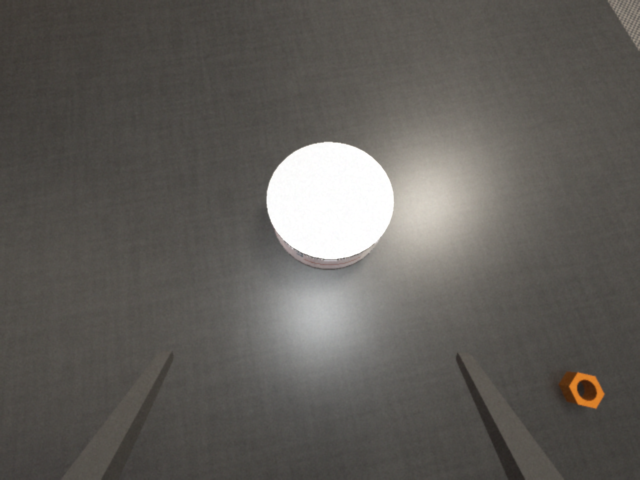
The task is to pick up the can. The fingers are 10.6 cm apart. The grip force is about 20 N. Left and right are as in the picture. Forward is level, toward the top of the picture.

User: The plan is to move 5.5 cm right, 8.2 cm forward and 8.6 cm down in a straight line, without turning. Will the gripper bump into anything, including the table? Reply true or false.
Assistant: true
